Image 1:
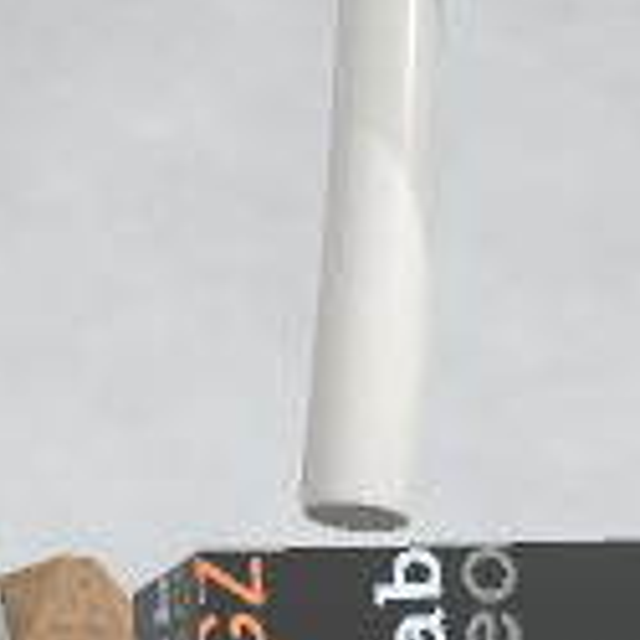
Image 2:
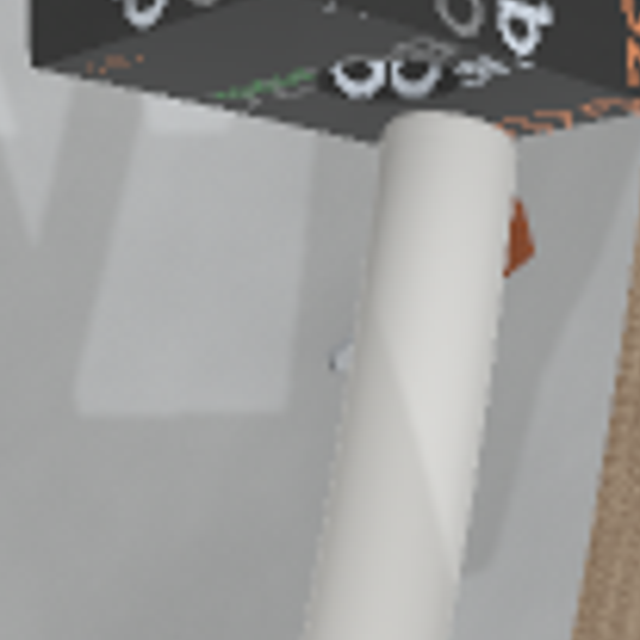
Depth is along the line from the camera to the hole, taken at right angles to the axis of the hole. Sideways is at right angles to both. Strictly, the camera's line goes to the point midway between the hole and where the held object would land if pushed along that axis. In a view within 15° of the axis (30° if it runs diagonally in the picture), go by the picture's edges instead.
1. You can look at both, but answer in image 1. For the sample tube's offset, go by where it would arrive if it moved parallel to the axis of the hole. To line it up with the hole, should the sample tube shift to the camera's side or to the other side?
the other side
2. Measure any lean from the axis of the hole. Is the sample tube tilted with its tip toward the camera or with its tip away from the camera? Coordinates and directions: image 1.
It's tilted 6° with its tip toward the camera.
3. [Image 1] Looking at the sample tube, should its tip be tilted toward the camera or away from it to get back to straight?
away
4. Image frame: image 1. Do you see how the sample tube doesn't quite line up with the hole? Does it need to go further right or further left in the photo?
It needs to go further right.
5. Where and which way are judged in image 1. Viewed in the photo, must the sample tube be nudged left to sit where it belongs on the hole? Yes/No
No
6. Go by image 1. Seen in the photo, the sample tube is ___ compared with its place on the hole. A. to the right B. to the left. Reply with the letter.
B
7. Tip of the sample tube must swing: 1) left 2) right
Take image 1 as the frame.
2
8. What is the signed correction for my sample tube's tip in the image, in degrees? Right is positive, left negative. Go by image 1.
9°
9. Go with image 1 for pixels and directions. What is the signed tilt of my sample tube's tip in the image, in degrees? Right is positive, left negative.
-9°
